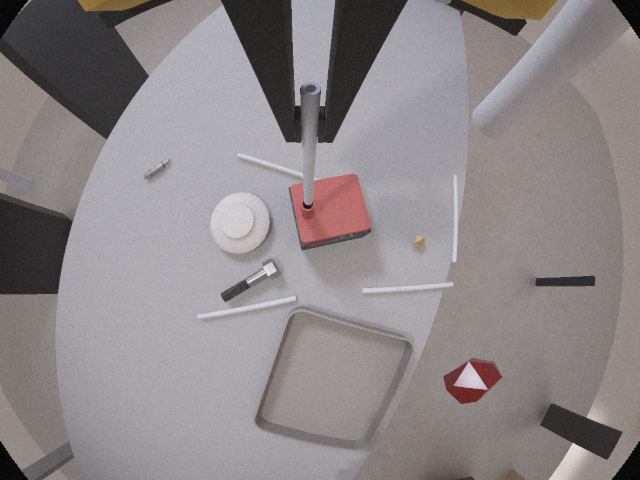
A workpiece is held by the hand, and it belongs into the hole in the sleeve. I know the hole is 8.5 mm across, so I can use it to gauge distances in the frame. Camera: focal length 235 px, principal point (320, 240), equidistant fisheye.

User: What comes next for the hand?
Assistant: It's lined up and straight, so guide it straight in.
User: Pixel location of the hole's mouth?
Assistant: (307, 204)
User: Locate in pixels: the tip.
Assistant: (308, 201)
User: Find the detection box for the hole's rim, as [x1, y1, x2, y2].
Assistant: [302, 199, 313, 209]
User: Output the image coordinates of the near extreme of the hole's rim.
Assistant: (307, 209)
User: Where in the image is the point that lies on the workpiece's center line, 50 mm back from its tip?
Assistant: (308, 175)
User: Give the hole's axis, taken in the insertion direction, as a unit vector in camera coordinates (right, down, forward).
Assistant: [-0.05, 0.13, 0.99]
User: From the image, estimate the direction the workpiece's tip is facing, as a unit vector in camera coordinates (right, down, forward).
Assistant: [-0.05, 0.13, 0.99]
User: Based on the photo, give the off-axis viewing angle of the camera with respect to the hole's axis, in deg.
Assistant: 16°
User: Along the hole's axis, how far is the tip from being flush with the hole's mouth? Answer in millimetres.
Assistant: Can't tell exactly from this far: about 0 to 14 mm. A closer look would help.
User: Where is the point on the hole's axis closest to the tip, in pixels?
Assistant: (307, 201)
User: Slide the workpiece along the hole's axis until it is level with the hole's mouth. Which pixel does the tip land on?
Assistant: (308, 203)
